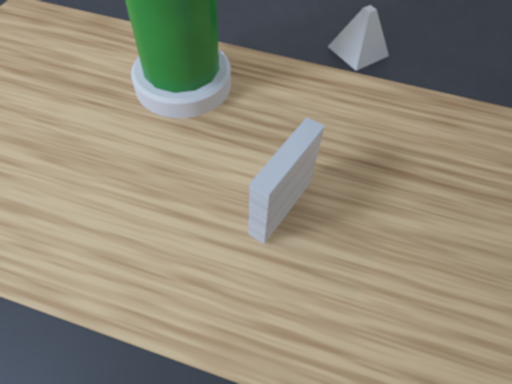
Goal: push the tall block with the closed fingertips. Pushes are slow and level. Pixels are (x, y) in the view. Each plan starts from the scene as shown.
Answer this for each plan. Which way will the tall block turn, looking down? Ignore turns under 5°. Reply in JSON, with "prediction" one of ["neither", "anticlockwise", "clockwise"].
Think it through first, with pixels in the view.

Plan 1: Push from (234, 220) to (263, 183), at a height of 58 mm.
Center of mass: (284, 182)
Looking along the push, its line passes 3 mm left of the center of mass.
That leaves almost no lever to turn it.
Answer: {"prediction": "neither"}

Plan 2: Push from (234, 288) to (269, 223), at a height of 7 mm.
Center of mass: (284, 182)
The line of the push goes through the center of mass.
That leaves almost no lever to turn it.
Answer: {"prediction": "neither"}
